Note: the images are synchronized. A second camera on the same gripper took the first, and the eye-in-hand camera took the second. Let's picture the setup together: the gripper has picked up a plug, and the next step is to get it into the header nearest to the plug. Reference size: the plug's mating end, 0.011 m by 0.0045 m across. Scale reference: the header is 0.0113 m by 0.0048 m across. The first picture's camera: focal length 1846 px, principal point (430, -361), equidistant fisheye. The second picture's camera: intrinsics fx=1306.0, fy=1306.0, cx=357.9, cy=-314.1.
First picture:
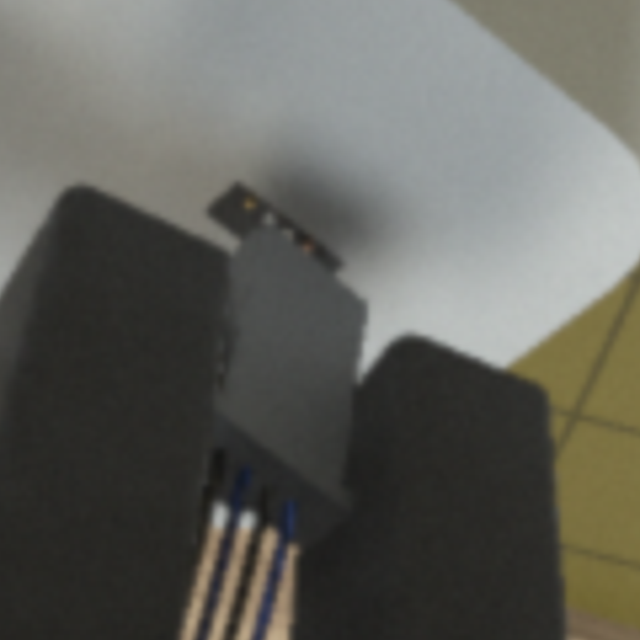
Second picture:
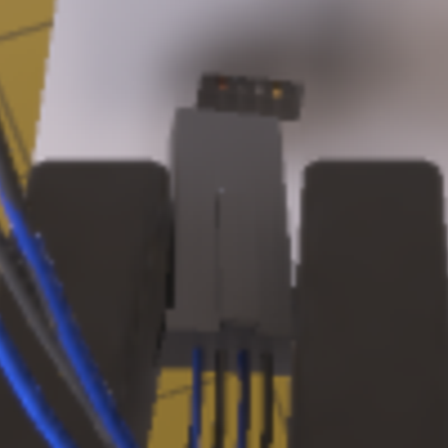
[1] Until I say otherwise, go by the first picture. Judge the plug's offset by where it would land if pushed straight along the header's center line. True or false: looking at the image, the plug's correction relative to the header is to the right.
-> False

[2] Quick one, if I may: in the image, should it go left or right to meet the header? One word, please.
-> left

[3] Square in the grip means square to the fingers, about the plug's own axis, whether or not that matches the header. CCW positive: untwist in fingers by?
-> +14°

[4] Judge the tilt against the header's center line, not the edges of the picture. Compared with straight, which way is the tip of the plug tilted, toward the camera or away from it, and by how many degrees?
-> Away from the camera, 10°

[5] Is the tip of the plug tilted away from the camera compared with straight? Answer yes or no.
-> yes

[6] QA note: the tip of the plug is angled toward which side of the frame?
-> Left

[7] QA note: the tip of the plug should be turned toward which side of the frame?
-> Right

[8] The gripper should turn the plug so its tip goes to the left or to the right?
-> So the tip goes to the right.
